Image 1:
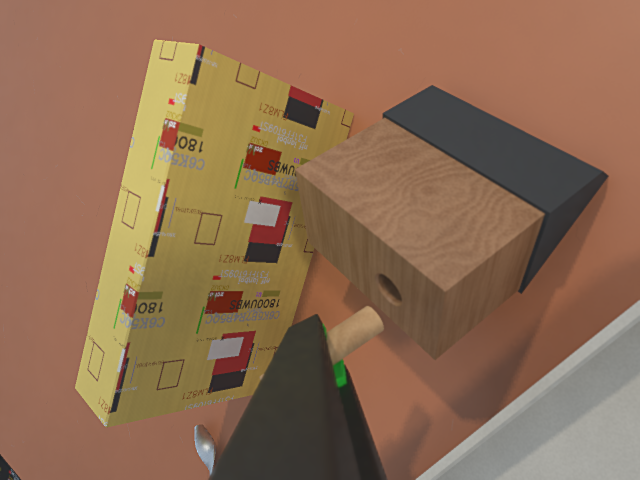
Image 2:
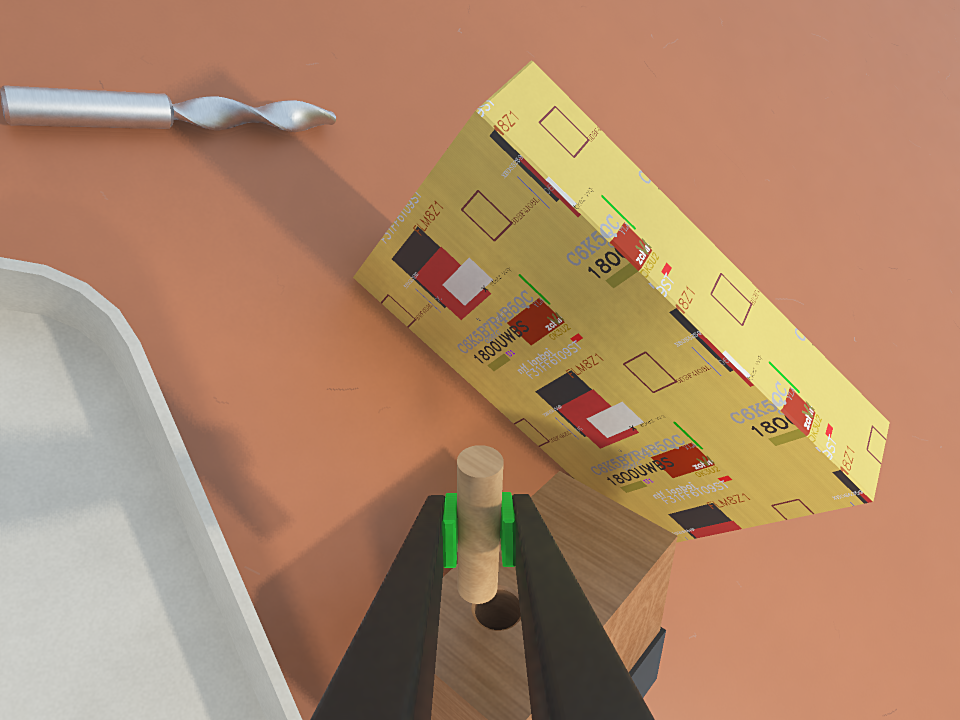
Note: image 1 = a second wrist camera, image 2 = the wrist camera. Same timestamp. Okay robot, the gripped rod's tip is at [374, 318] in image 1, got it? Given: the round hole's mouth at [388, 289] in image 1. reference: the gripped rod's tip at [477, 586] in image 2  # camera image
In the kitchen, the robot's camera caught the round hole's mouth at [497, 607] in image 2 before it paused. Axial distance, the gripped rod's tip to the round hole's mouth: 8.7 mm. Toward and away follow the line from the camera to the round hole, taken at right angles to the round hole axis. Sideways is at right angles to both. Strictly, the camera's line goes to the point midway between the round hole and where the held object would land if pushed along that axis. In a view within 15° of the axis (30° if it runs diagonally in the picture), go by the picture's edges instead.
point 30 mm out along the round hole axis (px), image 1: [305, 350]
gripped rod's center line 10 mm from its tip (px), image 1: [346, 337]
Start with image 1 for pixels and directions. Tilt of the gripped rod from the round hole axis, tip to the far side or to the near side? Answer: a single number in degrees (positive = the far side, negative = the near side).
1
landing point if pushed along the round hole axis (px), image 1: [396, 301]
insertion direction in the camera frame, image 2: [0.04, 0.82, 0.57]
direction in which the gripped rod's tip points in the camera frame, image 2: [-0.02, 0.82, 0.58]
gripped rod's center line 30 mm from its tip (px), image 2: [479, 483]
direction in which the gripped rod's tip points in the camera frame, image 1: [0.81, -0.47, 0.35]
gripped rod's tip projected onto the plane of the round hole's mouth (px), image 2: [479, 612]
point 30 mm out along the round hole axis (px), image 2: [494, 510]
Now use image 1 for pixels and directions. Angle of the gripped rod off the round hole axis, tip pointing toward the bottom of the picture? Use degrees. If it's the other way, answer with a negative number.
3
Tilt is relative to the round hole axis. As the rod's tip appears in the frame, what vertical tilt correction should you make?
Tip tilted up
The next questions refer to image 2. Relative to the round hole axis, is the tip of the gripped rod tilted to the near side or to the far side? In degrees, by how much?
0°
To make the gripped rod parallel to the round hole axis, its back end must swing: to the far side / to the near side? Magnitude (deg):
0°
